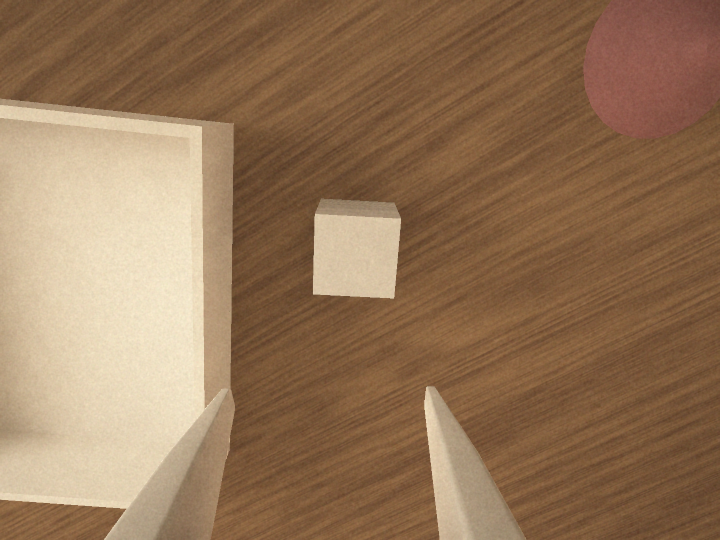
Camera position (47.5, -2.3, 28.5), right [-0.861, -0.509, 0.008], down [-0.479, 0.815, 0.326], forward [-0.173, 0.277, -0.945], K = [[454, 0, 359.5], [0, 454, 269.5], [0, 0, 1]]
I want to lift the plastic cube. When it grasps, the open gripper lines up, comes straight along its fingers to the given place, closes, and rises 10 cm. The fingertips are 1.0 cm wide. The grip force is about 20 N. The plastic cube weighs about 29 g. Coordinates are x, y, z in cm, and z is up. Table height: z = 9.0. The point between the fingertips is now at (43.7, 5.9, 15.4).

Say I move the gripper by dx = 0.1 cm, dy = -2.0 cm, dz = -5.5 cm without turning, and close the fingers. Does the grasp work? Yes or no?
No
